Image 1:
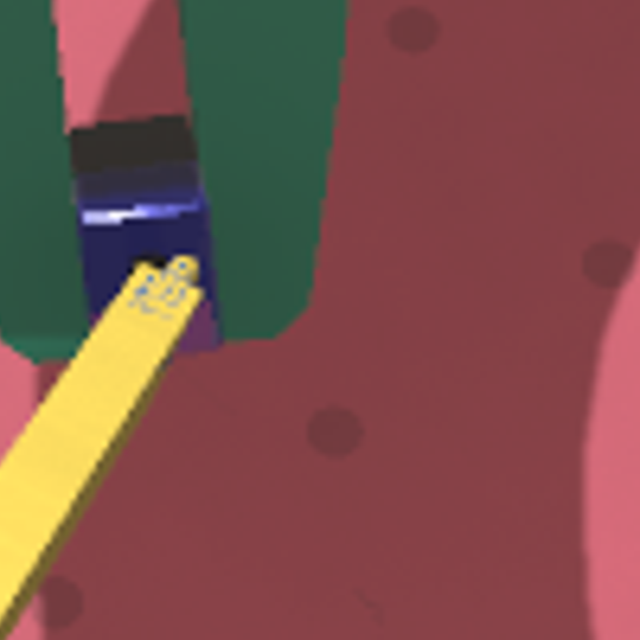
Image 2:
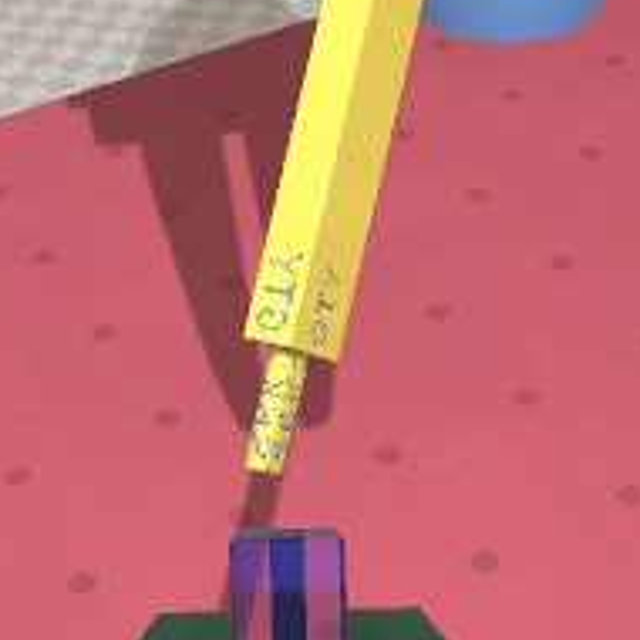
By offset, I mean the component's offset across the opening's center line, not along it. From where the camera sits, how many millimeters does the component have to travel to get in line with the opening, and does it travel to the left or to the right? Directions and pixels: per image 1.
2 mm, to the left
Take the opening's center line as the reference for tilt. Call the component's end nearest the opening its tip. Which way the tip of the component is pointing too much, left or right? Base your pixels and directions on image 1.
It points too much to the right.
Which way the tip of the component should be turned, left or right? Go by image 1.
It should be turned to the left.
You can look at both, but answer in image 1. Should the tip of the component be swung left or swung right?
It should be swung left.
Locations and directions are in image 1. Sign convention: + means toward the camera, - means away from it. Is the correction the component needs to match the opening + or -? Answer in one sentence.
The correction is -.
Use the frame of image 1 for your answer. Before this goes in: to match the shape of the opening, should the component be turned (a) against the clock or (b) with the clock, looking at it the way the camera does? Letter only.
a
